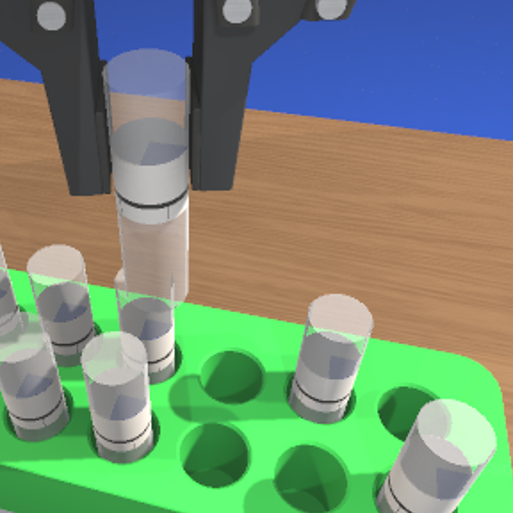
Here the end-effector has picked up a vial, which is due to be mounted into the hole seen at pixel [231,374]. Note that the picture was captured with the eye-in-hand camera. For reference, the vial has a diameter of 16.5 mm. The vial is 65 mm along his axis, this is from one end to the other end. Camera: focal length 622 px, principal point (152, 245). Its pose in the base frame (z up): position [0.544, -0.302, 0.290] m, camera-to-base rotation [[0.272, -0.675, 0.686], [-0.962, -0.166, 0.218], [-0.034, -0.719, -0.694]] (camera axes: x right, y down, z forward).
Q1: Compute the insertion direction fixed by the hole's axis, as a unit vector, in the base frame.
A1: [0.00, 0.00, -1.00]

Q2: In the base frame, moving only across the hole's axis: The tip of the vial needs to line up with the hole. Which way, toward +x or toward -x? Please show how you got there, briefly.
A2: Move to the right ≈ 22.0 mm, along [0.20, -0.98, 0.00]
Move away from the viewer ≈ 2.4 mm, along [0.98, 0.20, 0.00]
x: 22.0 × 0.2 + 2.4 × 0.98 = 6.8 mm
Answer: +x

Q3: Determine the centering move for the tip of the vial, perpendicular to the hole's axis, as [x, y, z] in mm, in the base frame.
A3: [6.8, -21.0, 0.0]

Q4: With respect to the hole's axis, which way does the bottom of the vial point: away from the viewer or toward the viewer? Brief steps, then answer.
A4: Bottom at (156, 290)
50 mm back along its center line: (149, 136)
If it were straight, that would be at (150, 131)
The difference has a component of 5.5 px toward the viewer
At about 2.73 px/mm, that's 5.5 / 2.73 = 2.0 mm
Its top leans asin(2.0 / 50) = 2° that way, so its bottom points away from the viewer
Answer: Away

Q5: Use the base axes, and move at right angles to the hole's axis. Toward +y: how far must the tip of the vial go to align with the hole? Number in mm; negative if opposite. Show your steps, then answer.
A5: Move to the right ≈ 22.0 mm, along [0.20, -0.98, 0.00]
Move away from the viewer ≈ 2.4 mm, along [0.98, 0.20, 0.00]
y: 22.0 × -0.98 + 2.4 × 0.2 = -21.1 mm
Answer: -21.1

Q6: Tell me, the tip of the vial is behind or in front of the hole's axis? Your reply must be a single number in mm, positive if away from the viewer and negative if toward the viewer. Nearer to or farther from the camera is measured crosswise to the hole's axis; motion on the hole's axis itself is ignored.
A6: -2.4

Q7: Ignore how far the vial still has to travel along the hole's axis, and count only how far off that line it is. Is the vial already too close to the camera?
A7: Yes
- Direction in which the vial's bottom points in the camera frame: [0.04, 0.69, 0.72]
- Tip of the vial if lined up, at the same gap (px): (239, 286)
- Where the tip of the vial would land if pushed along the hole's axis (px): (160, 378)
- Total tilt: 2 degrees
